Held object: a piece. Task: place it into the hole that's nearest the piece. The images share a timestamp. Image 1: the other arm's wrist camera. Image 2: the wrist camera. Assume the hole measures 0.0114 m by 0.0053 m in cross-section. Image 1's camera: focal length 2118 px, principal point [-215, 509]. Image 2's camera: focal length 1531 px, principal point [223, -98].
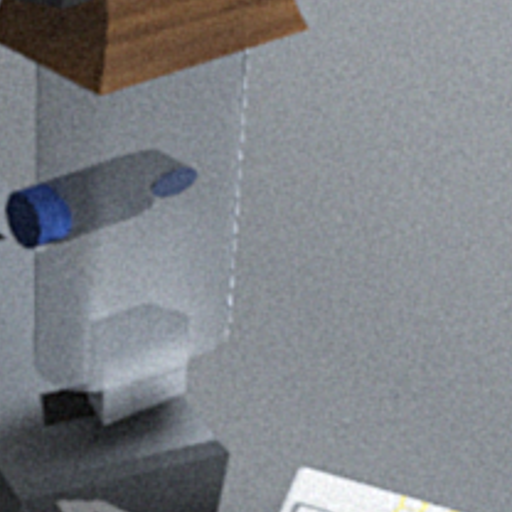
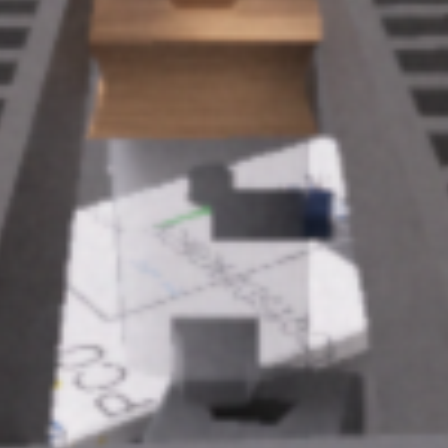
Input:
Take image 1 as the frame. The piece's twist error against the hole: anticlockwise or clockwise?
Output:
The twist error is anticlockwise.
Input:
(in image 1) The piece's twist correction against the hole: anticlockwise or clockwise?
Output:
The twist correction is clockwise.
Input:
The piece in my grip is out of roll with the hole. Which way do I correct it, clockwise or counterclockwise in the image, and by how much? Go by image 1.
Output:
Clockwise, by 10.1°.
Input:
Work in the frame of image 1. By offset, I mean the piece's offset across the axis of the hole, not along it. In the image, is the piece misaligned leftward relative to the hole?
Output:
No
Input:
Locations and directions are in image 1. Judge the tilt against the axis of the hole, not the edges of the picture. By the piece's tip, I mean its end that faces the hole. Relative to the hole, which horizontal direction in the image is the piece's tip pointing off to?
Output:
Right
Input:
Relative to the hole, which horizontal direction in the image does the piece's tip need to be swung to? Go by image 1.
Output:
Left
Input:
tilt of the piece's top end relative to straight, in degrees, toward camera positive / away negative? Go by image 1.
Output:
-4.9°
